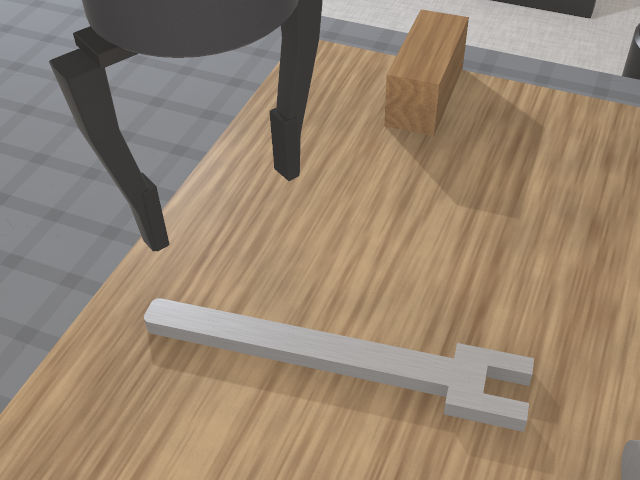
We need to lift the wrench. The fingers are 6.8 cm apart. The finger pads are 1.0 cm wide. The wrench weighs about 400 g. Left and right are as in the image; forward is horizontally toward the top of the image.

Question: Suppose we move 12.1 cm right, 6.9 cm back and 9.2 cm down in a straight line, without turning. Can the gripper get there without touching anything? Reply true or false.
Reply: true
